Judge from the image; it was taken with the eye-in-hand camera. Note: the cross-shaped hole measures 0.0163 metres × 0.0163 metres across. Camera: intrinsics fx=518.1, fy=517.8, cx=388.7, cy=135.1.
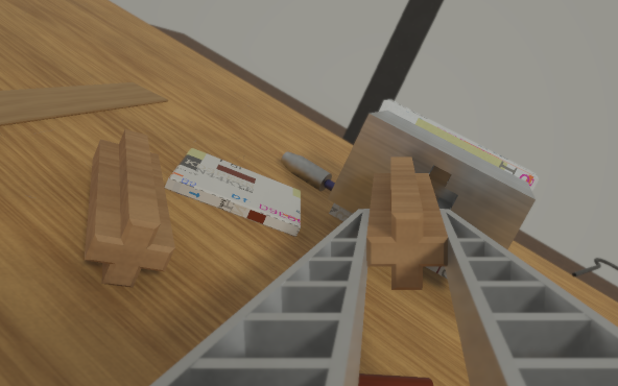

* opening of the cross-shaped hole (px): (430, 191)
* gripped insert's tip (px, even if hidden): (401, 182)
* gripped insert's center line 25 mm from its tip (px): (403, 208)
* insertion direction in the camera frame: [0.19, -0.08, 0.98]
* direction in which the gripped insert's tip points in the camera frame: [0.00, -0.17, 0.99]
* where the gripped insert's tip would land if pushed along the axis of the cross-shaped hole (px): (408, 175)
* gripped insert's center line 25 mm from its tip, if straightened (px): (384, 199)
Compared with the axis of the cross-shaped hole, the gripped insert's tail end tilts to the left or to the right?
right
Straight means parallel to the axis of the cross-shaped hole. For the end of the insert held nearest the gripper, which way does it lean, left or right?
right
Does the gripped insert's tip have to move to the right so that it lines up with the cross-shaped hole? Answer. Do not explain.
yes
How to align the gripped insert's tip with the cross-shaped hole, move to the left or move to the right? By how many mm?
7 mm right
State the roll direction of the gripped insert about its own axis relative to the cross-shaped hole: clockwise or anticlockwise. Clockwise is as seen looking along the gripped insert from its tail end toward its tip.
anticlockwise
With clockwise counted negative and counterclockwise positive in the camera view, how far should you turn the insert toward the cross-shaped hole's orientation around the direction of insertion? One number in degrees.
-26°
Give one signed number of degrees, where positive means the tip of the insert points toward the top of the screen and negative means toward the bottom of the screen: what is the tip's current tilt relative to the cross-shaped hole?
5
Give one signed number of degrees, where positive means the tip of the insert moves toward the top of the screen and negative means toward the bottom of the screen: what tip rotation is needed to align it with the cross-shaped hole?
-5
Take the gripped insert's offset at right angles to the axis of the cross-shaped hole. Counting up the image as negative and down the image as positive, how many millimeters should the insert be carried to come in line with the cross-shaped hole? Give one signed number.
+5 mm
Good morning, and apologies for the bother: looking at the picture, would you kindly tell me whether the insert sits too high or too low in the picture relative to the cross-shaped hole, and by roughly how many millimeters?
Too high, by 5 mm
